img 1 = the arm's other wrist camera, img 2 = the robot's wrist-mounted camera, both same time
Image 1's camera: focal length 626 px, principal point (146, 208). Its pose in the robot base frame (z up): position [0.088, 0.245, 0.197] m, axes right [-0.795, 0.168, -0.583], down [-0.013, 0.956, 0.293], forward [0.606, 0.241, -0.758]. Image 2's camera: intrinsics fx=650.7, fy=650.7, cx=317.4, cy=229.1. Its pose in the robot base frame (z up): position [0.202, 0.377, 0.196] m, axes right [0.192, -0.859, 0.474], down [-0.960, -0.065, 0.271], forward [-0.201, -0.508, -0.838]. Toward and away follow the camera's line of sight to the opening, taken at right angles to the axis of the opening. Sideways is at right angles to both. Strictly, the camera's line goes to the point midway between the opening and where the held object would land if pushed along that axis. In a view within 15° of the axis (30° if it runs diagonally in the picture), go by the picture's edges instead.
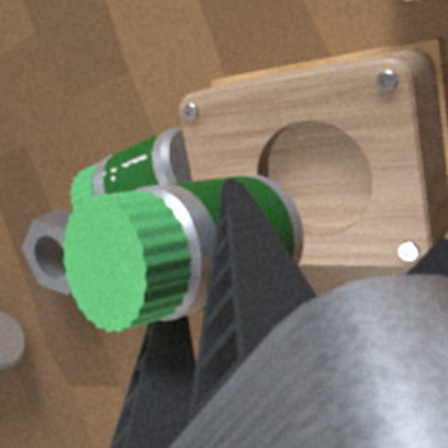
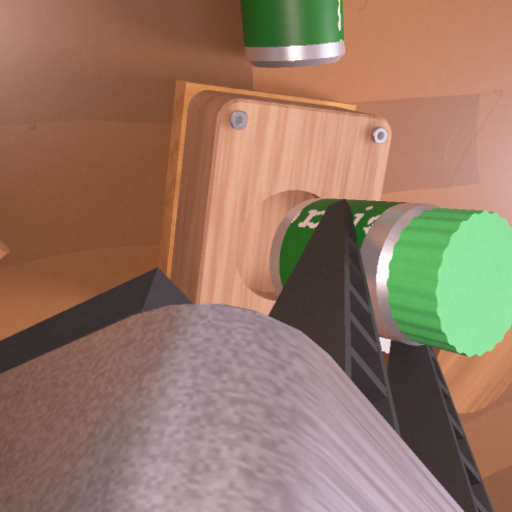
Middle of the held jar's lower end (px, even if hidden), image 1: (260, 231)
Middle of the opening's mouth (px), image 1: (311, 180)
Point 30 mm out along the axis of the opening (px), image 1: (264, 212)
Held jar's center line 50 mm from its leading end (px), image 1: (104, 263)
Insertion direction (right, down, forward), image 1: [0.58, -0.29, 0.76]
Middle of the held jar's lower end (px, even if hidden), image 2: (312, 256)
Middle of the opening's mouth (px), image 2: (289, 246)
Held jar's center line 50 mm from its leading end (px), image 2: (479, 283)
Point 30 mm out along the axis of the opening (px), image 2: (341, 281)
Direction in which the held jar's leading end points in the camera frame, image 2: [-0.65, -0.07, 0.75]
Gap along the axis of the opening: 25.1 mm
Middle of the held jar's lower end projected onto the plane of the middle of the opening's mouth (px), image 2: (270, 229)
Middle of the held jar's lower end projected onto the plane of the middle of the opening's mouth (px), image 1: (298, 203)
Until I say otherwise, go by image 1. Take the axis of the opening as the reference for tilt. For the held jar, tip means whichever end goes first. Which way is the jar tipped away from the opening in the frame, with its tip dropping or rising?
dropping
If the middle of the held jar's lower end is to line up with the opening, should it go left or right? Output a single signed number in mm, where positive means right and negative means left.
3.1
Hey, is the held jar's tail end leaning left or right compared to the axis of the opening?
Left
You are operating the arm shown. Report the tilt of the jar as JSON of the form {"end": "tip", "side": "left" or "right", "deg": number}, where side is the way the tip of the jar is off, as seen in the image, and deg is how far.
{"end": "tip", "side": "right", "deg": 14}
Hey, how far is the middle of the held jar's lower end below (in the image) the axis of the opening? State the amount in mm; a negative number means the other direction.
7.8
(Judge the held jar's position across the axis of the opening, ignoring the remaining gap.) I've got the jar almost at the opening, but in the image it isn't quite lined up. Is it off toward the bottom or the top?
bottom
